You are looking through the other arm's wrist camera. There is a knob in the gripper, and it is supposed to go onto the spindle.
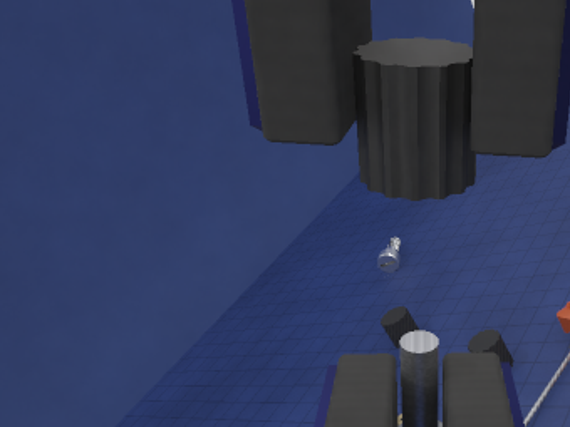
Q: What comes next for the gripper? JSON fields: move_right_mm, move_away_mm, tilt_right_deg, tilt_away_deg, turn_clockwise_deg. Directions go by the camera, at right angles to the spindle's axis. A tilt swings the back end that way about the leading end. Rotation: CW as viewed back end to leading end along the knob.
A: {"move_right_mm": -0.1, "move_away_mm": 0.0, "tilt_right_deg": 0, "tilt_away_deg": 0, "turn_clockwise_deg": 0}
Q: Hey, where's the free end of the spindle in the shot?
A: (419, 341)
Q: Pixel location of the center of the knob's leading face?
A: (418, 177)
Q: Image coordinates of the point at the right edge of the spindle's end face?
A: (438, 341)
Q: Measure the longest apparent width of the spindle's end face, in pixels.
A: 39
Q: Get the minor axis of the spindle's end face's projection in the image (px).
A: 22
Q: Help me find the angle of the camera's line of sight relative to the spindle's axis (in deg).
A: 55
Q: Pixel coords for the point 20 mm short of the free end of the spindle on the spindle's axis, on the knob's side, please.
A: (418, 233)
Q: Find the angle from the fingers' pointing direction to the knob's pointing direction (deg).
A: 1
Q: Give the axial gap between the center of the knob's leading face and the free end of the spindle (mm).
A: 28.9
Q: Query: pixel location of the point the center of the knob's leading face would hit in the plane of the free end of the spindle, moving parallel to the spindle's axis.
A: (420, 341)
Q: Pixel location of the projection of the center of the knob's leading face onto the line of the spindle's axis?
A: (417, 177)
